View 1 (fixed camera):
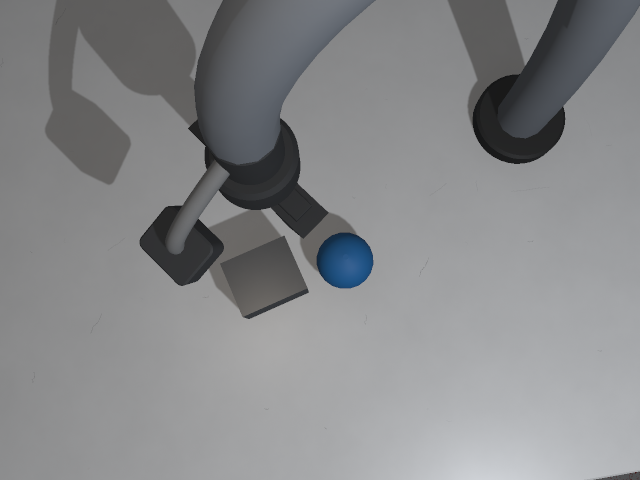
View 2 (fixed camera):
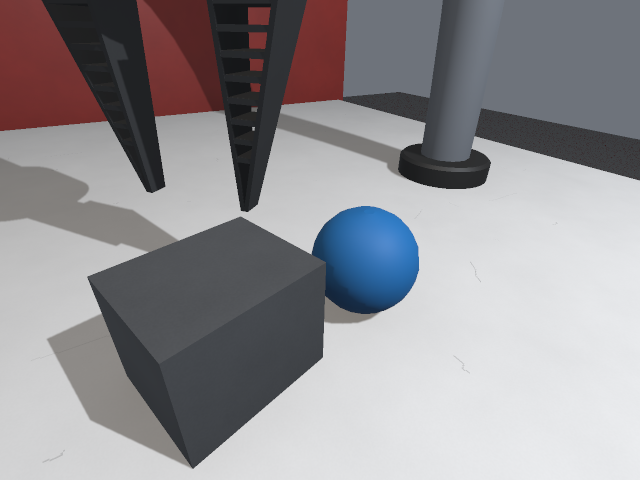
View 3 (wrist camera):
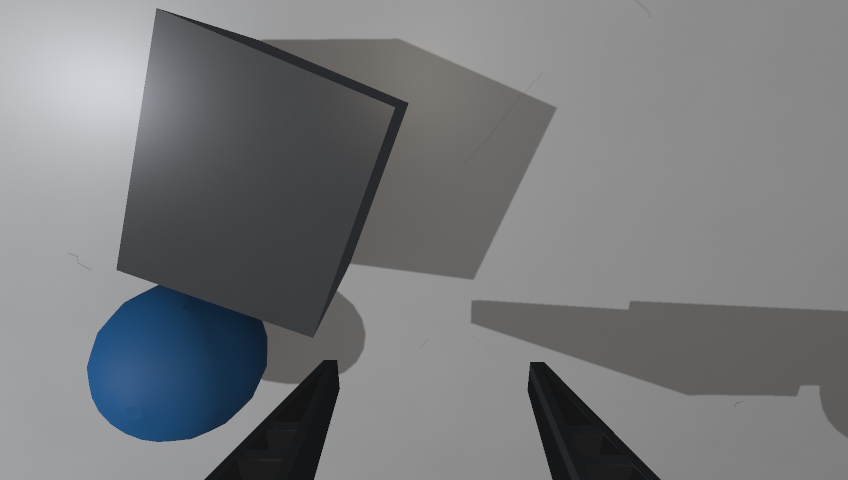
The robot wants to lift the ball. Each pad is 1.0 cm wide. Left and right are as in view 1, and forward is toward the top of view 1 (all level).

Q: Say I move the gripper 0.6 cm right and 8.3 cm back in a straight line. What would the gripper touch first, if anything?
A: The box
